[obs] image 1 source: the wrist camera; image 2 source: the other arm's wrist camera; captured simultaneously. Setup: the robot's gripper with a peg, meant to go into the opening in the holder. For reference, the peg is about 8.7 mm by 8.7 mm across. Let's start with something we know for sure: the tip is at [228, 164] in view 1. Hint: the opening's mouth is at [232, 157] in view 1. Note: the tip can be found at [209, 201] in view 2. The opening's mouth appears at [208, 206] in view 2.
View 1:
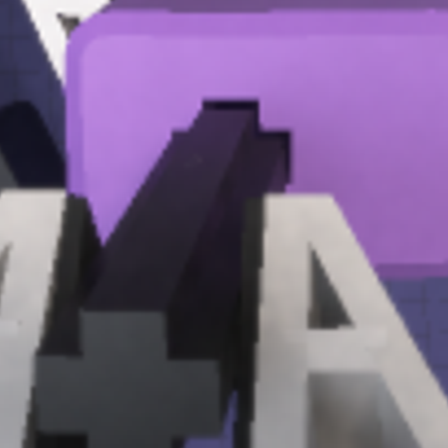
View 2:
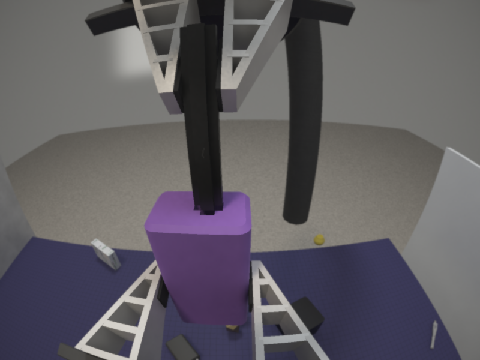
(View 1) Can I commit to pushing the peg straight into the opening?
Yes. It's lined up and straight, so slide it straight in.
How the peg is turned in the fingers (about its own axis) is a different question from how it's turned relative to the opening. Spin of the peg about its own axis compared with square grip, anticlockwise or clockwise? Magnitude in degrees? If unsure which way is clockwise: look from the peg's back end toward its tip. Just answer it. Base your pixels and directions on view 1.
0°
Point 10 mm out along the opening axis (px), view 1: [218, 187]
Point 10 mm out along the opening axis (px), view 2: [206, 178]
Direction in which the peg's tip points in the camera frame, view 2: [0.01, 0.87, 0.49]
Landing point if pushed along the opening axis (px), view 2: [209, 205]
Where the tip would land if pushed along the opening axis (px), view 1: [230, 159]
